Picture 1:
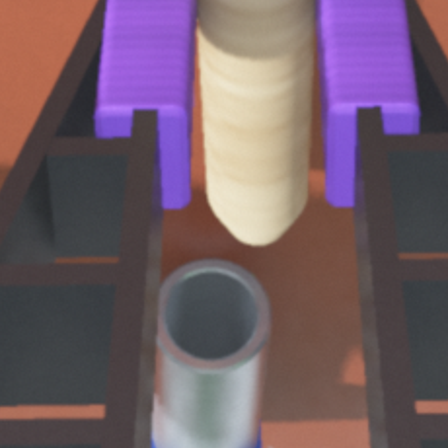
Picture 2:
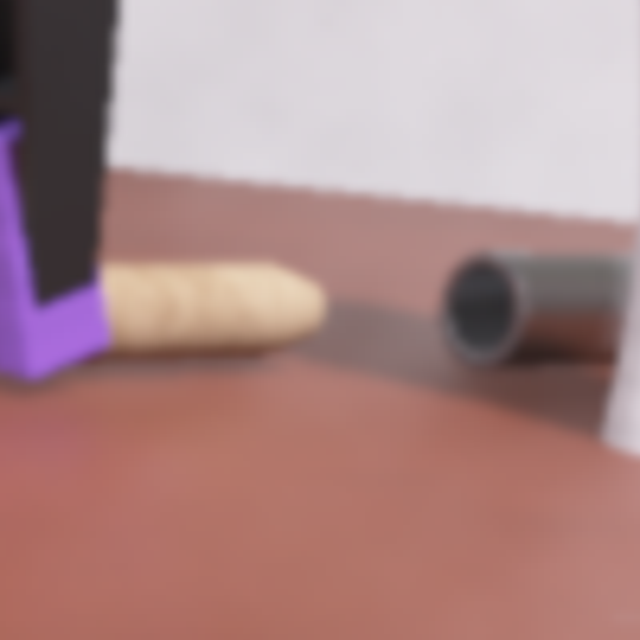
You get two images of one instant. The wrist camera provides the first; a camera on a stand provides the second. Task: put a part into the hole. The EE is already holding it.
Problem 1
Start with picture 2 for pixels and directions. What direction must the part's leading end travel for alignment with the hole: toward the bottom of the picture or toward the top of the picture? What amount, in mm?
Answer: down, 0.1 mm

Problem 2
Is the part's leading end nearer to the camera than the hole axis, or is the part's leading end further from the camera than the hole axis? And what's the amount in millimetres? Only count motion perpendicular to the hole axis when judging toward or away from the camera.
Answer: further, 4.4 mm

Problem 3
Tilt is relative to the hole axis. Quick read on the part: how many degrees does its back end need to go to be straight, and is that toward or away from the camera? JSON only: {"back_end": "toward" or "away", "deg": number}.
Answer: {"back_end": "away", "deg": 3}

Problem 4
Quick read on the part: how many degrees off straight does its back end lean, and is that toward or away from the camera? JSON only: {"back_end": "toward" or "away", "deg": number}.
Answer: {"back_end": "toward", "deg": 3}
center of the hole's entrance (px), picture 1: [211, 313]
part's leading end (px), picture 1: [258, 215]
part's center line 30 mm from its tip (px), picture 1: [256, 62]
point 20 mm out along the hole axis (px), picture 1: [214, 235]
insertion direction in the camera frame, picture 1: [-0.05, 0.61, 0.79]
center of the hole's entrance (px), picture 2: [480, 309]
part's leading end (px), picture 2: [301, 309]
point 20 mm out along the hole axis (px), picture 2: [355, 310]
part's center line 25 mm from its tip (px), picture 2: [128, 313]
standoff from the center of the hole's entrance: 23.8 mm
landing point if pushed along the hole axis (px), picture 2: [452, 308]
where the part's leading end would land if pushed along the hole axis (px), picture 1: [249, 309]
